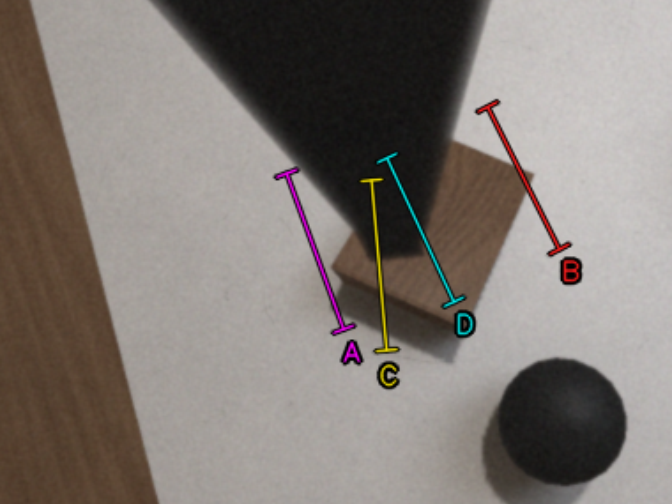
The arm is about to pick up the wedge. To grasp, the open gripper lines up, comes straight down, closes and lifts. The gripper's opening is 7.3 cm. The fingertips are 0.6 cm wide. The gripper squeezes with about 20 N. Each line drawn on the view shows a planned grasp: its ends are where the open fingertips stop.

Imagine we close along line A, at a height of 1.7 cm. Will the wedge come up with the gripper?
No.
